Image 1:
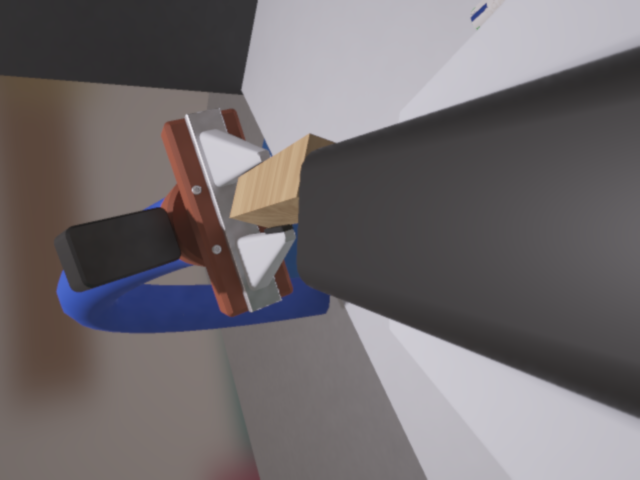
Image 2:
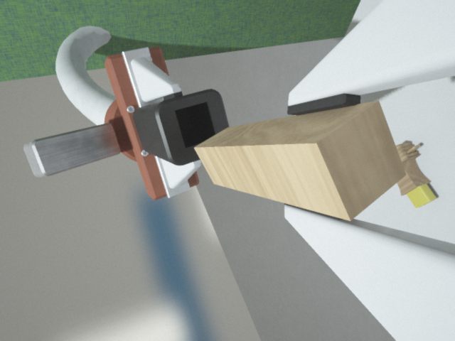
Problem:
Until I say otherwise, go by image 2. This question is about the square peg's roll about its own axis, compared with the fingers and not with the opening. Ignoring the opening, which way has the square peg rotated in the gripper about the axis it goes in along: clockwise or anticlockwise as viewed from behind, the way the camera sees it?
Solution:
anticlockwise

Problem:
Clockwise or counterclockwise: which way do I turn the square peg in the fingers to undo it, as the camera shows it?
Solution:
clockwise

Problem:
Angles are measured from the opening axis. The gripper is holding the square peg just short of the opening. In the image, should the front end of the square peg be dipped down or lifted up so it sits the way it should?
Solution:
up

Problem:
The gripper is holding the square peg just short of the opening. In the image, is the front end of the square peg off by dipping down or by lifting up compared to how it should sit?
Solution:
down

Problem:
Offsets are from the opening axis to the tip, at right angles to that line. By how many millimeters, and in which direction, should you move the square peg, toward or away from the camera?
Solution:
5.6 mm toward the camera

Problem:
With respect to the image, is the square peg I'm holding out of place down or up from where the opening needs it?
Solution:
down

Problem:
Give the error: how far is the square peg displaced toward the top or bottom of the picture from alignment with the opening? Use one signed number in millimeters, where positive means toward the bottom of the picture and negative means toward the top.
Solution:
+13.3 mm

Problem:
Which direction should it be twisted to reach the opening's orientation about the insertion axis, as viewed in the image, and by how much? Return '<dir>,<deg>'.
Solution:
clockwise,12

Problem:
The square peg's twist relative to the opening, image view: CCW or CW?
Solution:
CCW

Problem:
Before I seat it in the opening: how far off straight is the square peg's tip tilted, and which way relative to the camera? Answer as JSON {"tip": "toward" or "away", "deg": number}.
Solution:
{"tip": "away", "deg": 2}

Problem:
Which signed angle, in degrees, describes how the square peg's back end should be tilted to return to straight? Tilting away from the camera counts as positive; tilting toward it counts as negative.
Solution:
+2°

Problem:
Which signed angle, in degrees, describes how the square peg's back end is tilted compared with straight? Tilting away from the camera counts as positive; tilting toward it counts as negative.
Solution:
-2°
